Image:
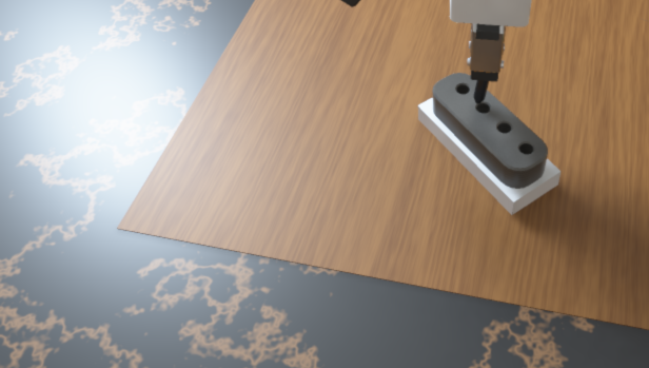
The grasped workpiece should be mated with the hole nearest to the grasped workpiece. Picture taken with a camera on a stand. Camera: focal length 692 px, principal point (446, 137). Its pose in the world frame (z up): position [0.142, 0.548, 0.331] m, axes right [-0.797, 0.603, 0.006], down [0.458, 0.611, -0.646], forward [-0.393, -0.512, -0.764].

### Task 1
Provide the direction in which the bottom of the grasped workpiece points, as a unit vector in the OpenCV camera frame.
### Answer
[-0.15, 0.72, 0.67]

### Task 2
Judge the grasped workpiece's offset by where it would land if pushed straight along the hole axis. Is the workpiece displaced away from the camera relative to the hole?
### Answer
Yes

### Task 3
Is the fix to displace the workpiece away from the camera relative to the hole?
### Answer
No

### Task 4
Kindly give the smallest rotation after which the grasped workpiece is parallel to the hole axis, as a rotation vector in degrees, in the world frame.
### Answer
[0, 11, 0]

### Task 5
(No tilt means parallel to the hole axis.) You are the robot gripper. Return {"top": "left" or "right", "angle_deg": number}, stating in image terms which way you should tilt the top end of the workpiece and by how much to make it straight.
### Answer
{"top": "left", "angle_deg": 7.8}

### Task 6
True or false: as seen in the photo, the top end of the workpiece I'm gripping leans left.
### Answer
False

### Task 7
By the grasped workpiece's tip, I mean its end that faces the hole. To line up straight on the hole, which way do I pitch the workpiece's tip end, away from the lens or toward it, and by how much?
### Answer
Away from the lens, 7.4°

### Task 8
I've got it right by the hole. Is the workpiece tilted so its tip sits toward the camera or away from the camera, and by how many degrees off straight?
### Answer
Tip toward the camera, 7.4°

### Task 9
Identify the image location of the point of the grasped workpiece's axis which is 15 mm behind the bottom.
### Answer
(482, 84)

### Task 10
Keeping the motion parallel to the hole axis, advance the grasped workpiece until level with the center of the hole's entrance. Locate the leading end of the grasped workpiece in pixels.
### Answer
(477, 104)

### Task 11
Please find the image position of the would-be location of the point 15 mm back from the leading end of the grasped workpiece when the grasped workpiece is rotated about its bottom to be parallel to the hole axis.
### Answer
(478, 86)

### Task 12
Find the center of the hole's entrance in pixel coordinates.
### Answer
(483, 107)

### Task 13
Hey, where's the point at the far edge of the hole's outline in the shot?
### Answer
(483, 102)

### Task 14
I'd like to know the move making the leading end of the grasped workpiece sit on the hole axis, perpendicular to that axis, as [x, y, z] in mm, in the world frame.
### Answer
[-1.1, 4.5, 0.0]

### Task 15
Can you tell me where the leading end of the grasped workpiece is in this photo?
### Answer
(477, 102)

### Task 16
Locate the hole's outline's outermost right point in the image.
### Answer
(490, 107)

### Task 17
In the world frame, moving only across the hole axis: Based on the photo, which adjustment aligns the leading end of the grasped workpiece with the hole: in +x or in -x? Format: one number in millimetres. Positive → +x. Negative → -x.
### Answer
-1.1

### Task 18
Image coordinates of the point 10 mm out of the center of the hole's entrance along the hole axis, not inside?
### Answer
(484, 96)
